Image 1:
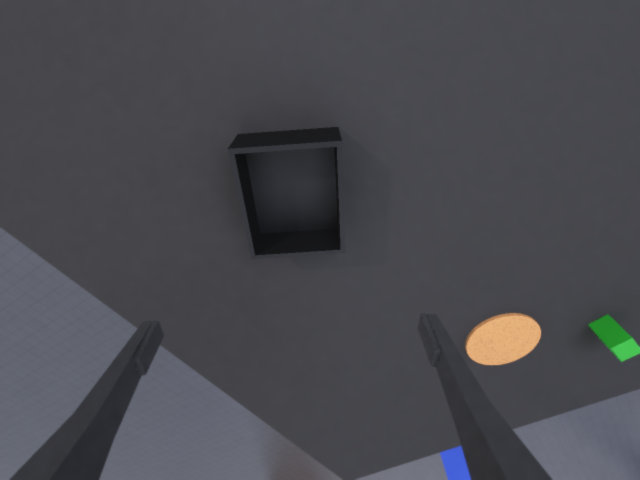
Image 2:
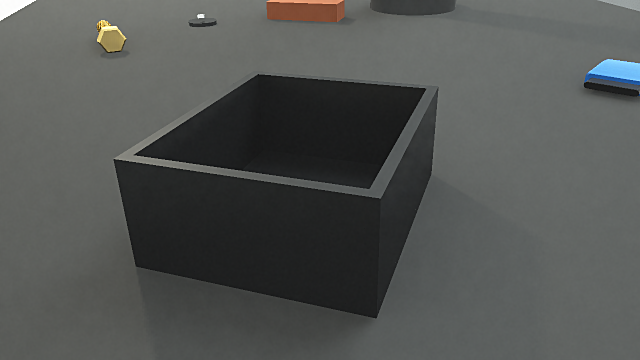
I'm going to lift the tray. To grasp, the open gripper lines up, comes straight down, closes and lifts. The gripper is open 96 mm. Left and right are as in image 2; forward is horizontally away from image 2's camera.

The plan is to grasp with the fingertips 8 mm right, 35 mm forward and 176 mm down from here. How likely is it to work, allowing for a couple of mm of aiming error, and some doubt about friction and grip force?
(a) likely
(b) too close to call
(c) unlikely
c
